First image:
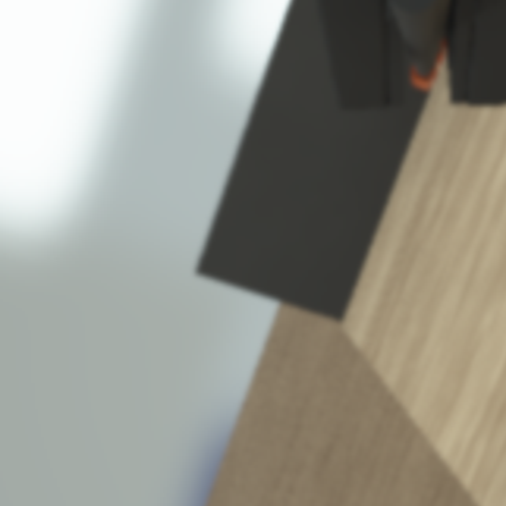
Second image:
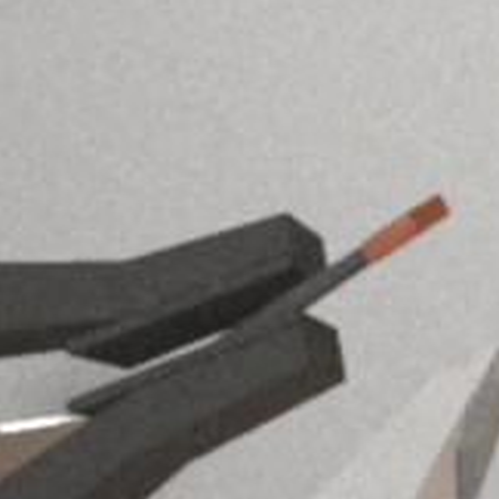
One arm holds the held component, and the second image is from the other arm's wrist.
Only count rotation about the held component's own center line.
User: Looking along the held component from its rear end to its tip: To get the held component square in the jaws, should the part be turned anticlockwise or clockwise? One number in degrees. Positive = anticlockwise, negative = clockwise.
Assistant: 23
